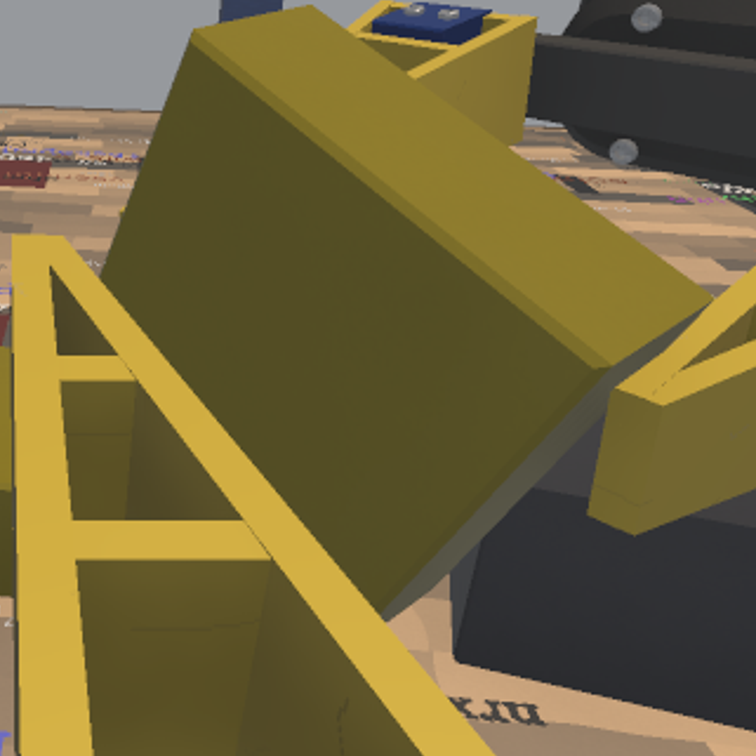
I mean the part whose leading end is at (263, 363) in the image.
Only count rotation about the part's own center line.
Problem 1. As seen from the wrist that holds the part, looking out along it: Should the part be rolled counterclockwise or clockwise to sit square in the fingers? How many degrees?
24 deg clockwise
